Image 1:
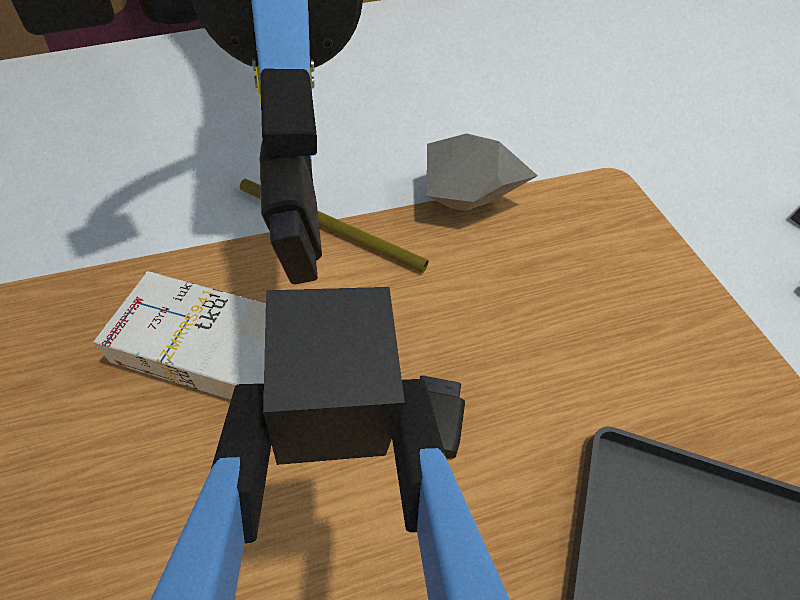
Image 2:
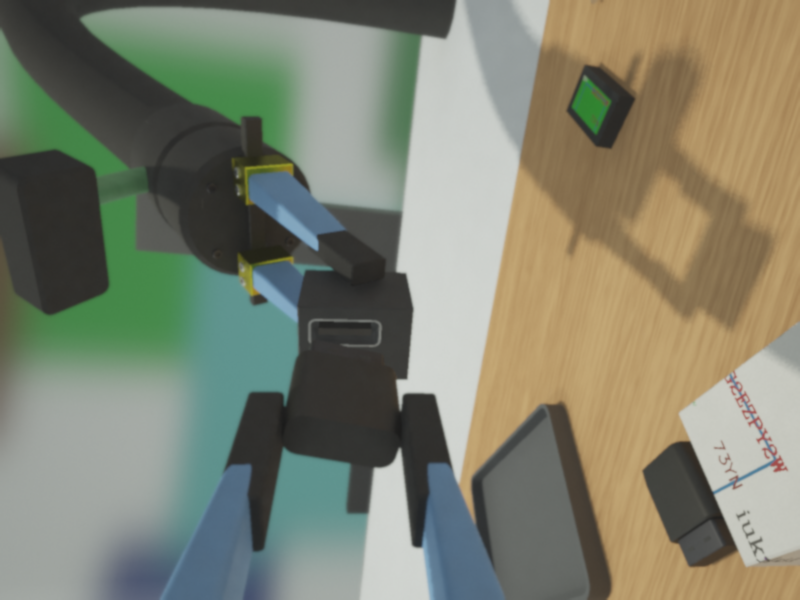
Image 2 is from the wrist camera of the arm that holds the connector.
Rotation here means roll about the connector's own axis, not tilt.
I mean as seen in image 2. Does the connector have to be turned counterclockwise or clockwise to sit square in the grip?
Counterclockwise

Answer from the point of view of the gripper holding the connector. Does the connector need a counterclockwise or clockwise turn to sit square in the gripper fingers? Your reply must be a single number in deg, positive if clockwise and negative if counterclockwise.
-13
